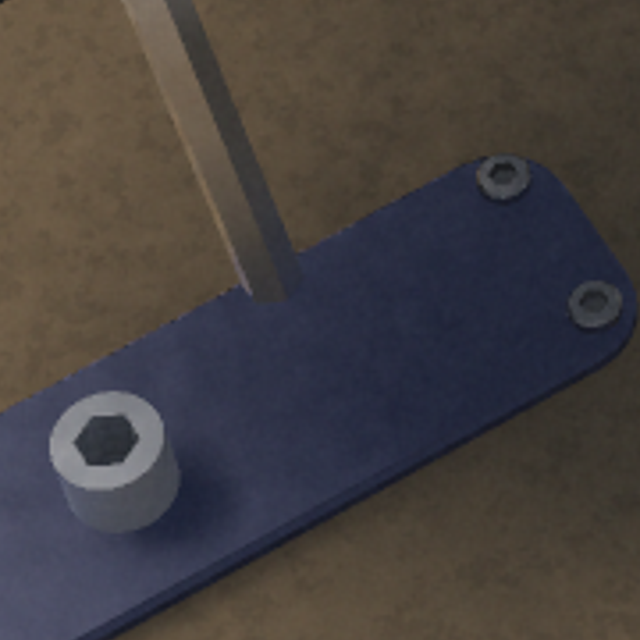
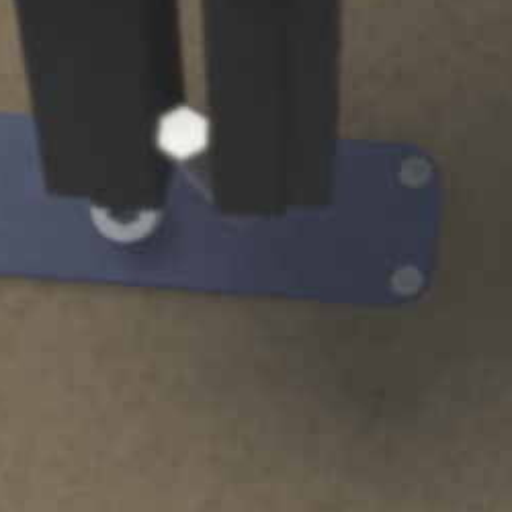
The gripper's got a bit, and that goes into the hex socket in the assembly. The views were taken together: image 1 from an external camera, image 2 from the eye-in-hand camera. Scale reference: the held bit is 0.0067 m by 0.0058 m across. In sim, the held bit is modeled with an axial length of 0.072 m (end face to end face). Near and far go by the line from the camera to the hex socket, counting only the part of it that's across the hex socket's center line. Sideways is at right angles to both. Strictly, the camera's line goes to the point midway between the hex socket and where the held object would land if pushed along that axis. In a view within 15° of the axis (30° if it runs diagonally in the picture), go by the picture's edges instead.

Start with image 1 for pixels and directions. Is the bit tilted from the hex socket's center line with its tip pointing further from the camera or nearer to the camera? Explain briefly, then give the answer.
Tip at x=274, y=283
30 mm back along its center line: x=200, y=103
If it were straight, that would be at x=223, y=124
The difference has a component of 28.4 px further from the camera
At about 7.9 px/mm, that's 28.4 / 7.9 = 3.6 mm
Its rear end leans asin(3.6 / 30) = 7° that way, so its tip points nearer to the camera
=> nearer
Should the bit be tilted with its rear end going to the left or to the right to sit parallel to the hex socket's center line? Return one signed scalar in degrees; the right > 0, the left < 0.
3
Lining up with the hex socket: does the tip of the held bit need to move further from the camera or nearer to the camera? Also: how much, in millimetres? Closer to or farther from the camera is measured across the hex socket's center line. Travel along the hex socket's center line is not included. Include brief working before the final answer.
Tip at x=274, y=283, hex socket at x=106, y=440
Gap along the axis ≈ 8.9 mm
Pushed straight in, it lands at x=288, y=328
Its miss has a component of 46.4 px further from the camera
Scale that way ≈ 7.76 px/mm
Offset = 46.4 / 7.76 = 6.0 mm
=> 6.0 mm nearer
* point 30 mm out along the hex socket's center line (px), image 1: x=48, y=287
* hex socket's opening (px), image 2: x=124, y=208
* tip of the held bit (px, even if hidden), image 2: x=243, y=209
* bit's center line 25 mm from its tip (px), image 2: x=228, y=190
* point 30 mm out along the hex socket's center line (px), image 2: x=89, y=209
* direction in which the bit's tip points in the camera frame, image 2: [0.06, 0.07, 1.00]
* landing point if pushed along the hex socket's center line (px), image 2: x=247, y=209
